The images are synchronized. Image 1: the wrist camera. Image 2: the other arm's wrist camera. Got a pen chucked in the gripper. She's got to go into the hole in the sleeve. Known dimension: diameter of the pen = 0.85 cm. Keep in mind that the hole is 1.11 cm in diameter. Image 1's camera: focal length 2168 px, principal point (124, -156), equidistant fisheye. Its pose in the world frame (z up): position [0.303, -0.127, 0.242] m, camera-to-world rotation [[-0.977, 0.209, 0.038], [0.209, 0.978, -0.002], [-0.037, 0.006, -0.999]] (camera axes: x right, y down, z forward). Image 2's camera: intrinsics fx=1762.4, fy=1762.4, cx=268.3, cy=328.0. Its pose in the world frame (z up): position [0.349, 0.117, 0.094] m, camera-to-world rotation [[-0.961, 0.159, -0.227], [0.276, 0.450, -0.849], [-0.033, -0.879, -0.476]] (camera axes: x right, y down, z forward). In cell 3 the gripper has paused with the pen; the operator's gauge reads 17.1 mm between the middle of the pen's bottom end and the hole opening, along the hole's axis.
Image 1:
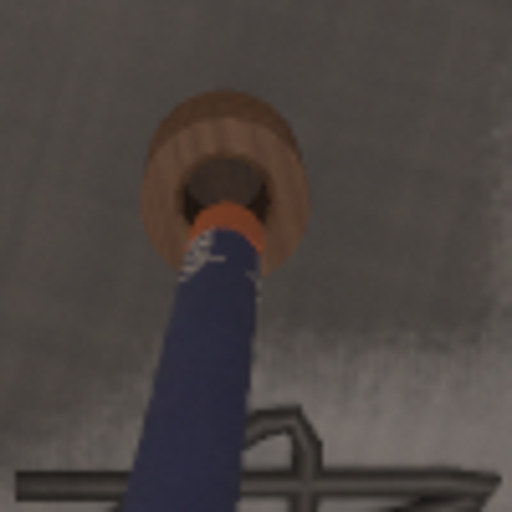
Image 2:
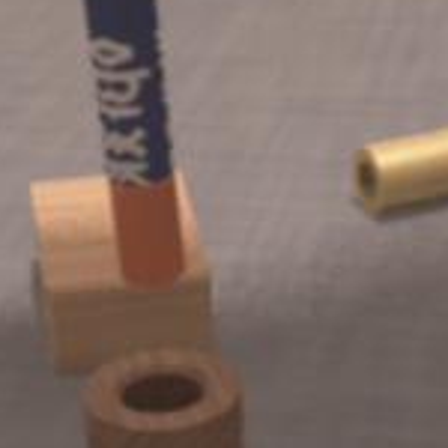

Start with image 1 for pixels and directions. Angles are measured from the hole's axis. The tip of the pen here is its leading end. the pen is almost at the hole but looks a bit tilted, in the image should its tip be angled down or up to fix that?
its tip should be angled down.
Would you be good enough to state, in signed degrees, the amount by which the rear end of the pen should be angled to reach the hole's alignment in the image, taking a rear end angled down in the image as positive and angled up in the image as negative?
-2°
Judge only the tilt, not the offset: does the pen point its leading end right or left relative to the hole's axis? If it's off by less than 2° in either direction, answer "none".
right
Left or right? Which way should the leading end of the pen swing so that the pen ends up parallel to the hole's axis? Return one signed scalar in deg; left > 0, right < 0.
3
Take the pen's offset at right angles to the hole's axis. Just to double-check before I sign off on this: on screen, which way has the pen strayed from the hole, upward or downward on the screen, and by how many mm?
Downward, 1.1 mm
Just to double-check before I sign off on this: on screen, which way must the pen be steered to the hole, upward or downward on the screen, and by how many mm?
Upward, 1.1 mm
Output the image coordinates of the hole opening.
(225, 202)
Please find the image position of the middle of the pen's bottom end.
(227, 236)
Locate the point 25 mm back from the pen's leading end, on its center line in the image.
(218, 287)
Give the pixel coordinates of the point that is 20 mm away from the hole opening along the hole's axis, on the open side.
(227, 232)
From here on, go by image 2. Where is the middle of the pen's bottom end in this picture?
(153, 276)
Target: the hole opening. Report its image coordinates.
(161, 388)
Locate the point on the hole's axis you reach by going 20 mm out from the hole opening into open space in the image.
(152, 252)
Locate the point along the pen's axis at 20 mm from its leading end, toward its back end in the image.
(136, 132)
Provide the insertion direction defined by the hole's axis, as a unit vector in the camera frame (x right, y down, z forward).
[0.03, 0.88, 0.48]
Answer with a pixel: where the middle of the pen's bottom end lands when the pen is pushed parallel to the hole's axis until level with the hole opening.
(162, 392)
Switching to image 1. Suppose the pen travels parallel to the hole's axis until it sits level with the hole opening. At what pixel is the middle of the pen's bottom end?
(225, 211)
